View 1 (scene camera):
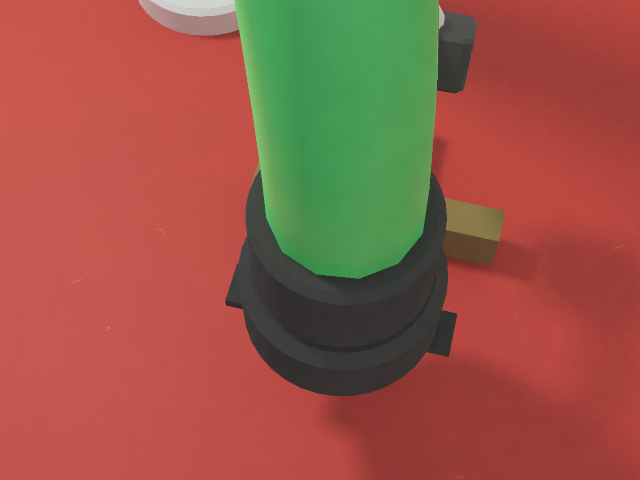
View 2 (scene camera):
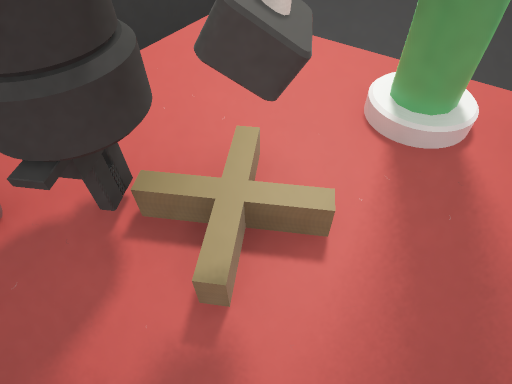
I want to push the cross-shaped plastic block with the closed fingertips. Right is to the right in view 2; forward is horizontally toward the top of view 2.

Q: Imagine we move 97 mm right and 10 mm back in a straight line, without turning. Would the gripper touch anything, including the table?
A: Yes.
